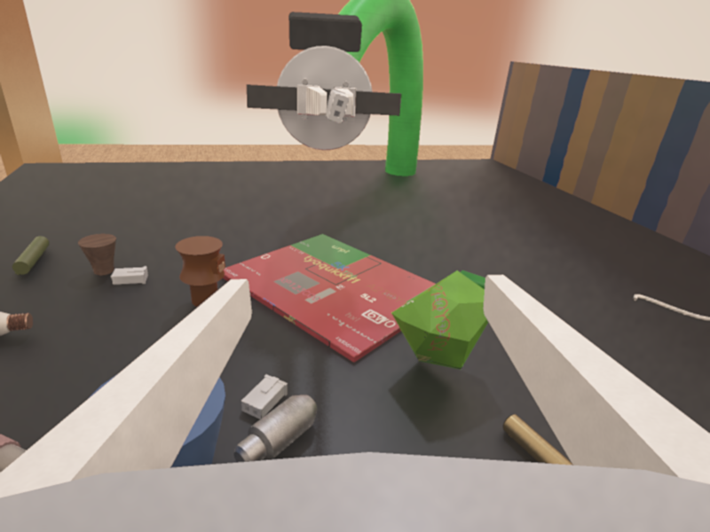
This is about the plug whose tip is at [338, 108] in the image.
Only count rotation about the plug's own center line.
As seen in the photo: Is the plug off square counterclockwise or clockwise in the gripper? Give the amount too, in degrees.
15 degrees clockwise

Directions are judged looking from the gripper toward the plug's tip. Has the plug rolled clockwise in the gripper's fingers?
no

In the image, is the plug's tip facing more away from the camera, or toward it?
toward

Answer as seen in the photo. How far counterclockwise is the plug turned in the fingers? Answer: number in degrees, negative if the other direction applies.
-15

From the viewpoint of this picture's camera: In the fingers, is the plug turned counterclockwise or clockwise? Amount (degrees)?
15 degrees clockwise
